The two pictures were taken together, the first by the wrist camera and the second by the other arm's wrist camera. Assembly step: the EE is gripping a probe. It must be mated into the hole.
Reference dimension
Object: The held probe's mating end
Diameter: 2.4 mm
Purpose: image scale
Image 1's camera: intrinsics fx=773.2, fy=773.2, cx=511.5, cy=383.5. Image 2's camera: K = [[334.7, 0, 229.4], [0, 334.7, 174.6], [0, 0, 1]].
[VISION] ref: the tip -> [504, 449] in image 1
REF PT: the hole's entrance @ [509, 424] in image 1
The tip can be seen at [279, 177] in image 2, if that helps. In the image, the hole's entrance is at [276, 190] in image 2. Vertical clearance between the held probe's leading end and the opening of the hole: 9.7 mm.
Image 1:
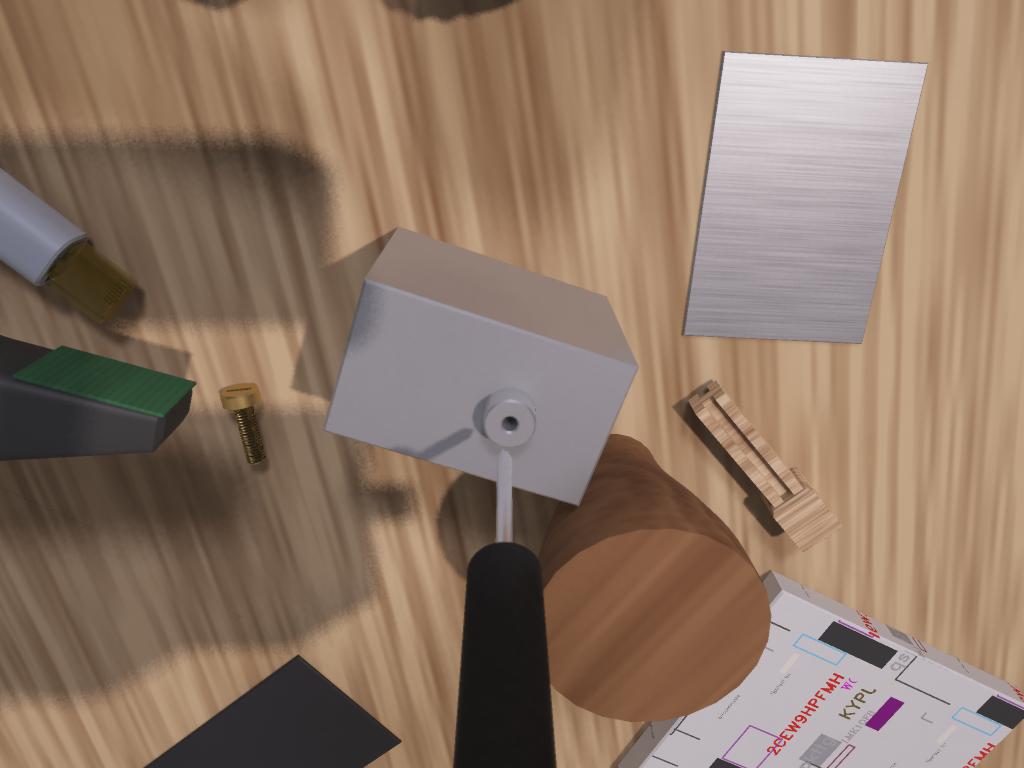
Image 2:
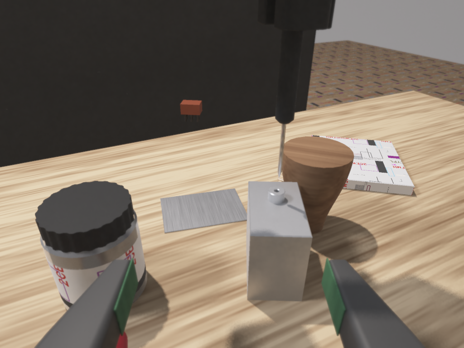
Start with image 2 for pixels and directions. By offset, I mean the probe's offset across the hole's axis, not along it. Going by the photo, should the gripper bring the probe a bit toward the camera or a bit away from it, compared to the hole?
A bit away from the camera, 1 mm.
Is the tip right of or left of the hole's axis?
Right
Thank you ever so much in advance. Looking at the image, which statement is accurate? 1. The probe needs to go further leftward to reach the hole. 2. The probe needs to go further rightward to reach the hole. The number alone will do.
1
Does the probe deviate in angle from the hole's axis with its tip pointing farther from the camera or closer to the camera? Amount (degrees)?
0°
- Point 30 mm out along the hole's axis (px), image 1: [511, 510]
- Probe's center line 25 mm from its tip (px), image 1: [504, 528]
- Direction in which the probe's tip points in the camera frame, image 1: [-0.01, -0.38, 0.93]
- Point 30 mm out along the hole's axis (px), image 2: [280, 144]
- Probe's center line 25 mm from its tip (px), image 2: [282, 137]
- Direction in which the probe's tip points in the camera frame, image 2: [0.00, 0.86, 0.51]
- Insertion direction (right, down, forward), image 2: [0.00, 0.86, 0.51]
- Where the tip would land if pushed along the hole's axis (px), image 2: [277, 191]
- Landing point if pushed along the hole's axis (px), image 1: [504, 425]
